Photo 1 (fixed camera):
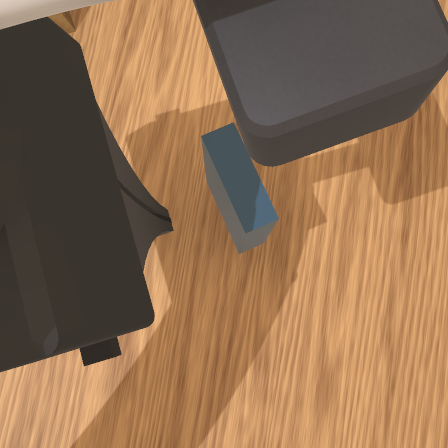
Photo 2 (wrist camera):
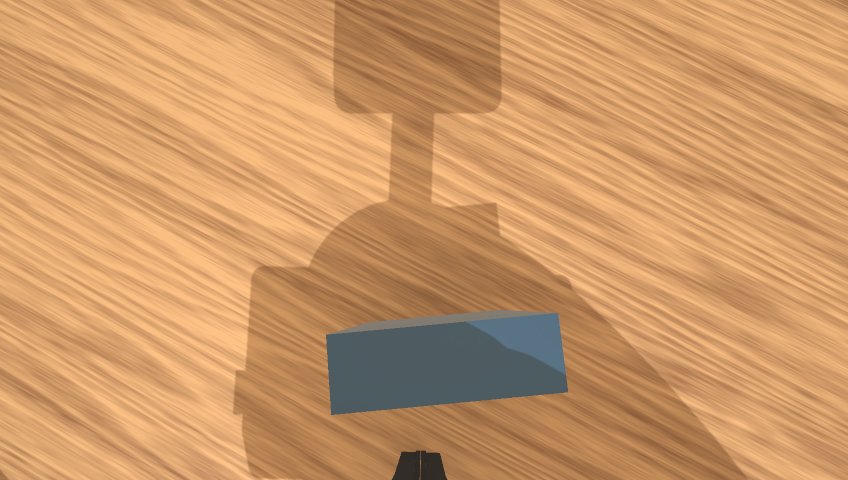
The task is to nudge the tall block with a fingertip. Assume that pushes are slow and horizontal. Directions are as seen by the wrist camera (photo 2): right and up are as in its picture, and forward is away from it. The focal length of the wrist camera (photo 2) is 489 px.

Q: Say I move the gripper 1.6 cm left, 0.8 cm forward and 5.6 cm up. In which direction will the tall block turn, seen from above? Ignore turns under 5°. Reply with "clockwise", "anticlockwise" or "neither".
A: clockwise

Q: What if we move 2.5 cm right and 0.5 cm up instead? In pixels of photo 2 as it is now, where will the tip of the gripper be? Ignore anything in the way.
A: [501, 456]

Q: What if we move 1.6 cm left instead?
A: [370, 470]

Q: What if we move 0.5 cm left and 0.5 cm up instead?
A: [405, 455]
